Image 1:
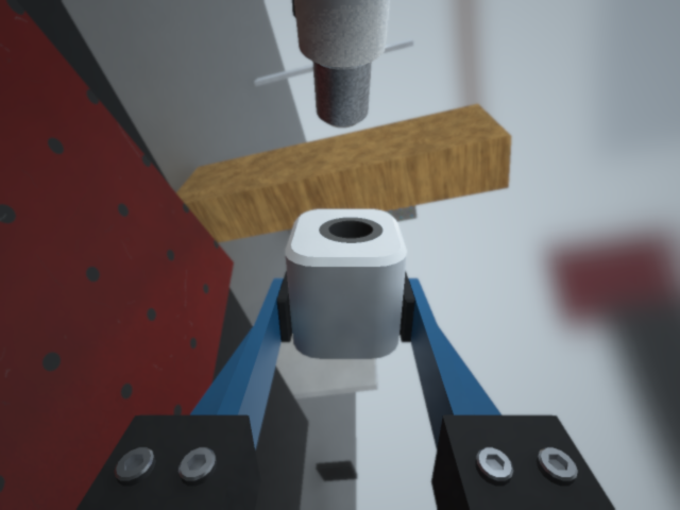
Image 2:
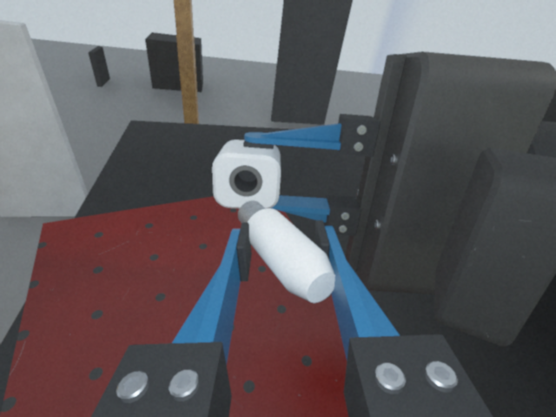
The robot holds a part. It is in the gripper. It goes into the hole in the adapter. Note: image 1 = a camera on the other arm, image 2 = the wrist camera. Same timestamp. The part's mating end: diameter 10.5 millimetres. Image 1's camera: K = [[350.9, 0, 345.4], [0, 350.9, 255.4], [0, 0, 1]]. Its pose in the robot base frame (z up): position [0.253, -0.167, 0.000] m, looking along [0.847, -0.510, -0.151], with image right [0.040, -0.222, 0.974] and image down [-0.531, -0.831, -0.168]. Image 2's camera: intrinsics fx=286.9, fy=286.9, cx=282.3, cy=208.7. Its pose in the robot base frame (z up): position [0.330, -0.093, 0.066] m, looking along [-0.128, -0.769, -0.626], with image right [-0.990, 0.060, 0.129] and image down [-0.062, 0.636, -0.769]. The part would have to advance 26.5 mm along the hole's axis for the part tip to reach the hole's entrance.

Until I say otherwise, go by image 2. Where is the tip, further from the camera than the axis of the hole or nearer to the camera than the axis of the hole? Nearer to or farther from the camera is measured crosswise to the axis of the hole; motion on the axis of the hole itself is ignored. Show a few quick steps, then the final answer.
Image 2: tip at (248, 211), hole at (245, 181)
Image 1: tip at (342, 116), hole at (350, 229)
Let g be the gap along the axis, d the offset away from image 2's camera, and s the offset to the right in image 2
s ≈ 4.2 mm
In image 2 it looks 10.9 mm out along the axis: 0.37 g + 0.93 d - 0.04 s = 10.9
In image 1 it looks 22.8 mm out along the axis: 0.92 g + 0.07 d - 0.4 s = 22.8
Solving: g = 26.5 mm, d = 1.4 mm
Final answer: Further
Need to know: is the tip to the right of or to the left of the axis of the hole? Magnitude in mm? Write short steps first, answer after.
Tip at (248, 211), hole at (245, 181)
Gap along the axis ≈ 26.5 mm
Pushed straight in, it lands at (253, 185)
Its miss has a component of 8.8 px to the right
Scale that way ≈ 2.13 px/mm
Offset = 8.8 / 2.13 = 4.1 mm
Final answer: Right, 4.1 mm
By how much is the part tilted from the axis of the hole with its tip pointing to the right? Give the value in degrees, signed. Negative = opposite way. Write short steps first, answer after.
Tip at (248, 211)
30 mm back along its center line: (287, 251)
If it were straight, that would be at (240, 256)
The difference has a component of 45.3 px to the right
At about 3.25 px/mm, that's 45.3 / 3.25 = 13.9 mm
Its tail end leans asin(13.9 / 30) = 28° that way, so its tip points to the left
Final answer: -28
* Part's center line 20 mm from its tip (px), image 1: (342, 3)
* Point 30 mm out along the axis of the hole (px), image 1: (351, 96)
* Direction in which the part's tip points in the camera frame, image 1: [-0.01, 0.55, 0.83]
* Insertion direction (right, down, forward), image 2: [-0.02, -0.45, 0.89]
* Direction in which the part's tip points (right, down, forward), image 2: [-0.49, -0.41, 0.77]
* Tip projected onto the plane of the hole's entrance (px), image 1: (342, 235)
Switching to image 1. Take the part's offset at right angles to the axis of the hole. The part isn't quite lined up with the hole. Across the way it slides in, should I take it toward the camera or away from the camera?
away
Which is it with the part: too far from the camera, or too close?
Too close to the camera, 3.8 mm.
